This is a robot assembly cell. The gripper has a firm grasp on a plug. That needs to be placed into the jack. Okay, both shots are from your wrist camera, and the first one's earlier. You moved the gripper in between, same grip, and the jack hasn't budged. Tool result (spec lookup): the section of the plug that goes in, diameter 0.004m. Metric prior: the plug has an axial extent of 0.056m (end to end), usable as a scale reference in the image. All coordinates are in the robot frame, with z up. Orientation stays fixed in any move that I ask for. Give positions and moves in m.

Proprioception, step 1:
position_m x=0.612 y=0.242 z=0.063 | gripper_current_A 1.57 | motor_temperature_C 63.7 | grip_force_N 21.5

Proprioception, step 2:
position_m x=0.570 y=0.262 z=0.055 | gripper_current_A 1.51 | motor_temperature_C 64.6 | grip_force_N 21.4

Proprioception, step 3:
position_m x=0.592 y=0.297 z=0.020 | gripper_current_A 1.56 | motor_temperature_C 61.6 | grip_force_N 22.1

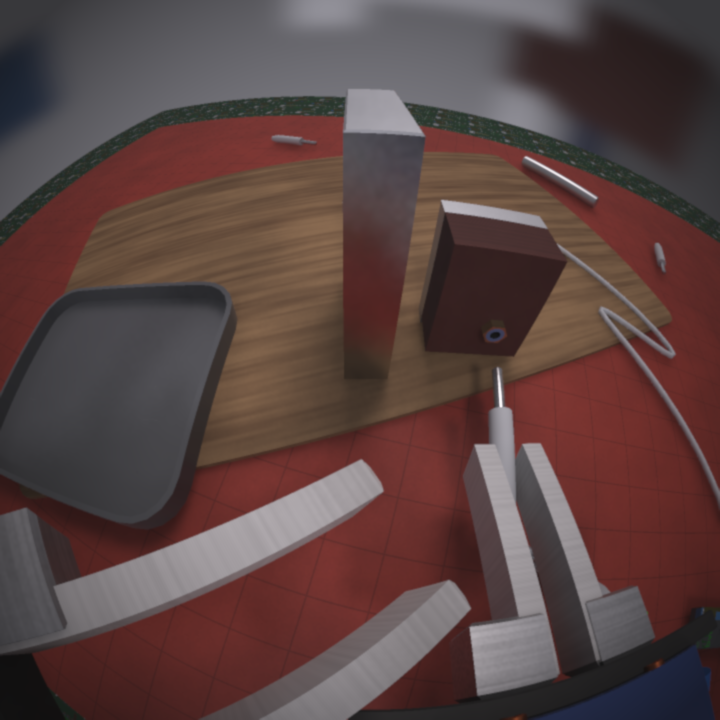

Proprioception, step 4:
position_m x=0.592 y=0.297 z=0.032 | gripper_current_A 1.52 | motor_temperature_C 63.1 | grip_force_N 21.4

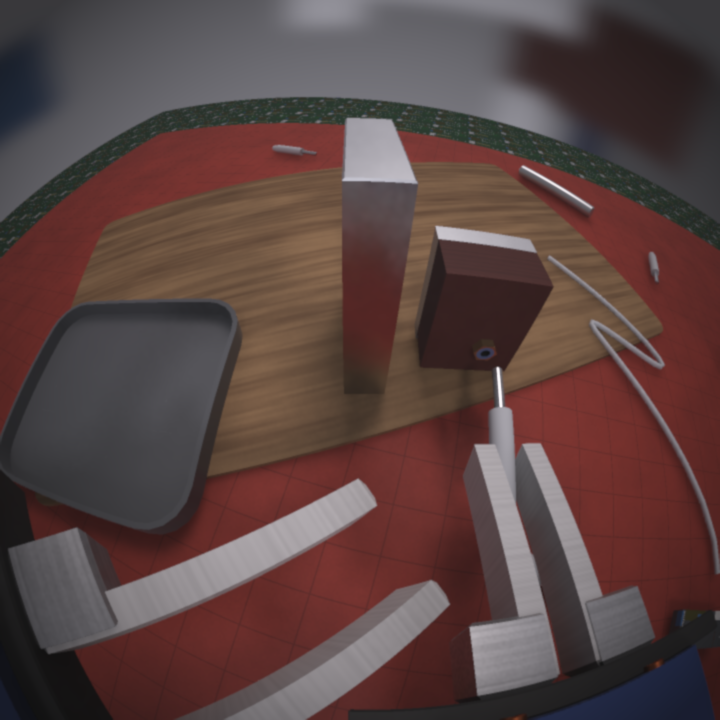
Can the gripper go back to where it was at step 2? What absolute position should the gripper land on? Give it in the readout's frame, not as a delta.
x=0.570 y=0.262 z=0.055
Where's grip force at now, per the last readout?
21.4 N
